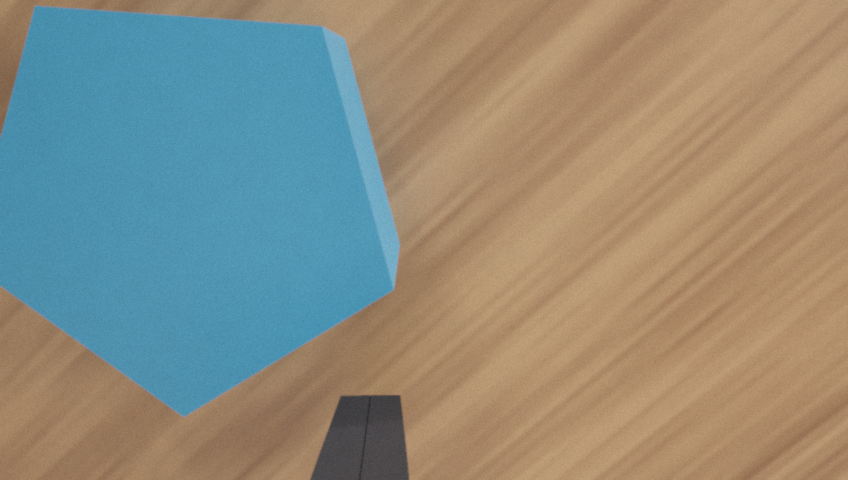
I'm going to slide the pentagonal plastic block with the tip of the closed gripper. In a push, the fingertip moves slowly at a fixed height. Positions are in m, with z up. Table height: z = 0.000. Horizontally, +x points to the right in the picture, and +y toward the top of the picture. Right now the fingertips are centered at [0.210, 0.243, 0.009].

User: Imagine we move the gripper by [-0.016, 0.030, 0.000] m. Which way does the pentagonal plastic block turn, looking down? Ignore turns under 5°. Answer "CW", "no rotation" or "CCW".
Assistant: no rotation
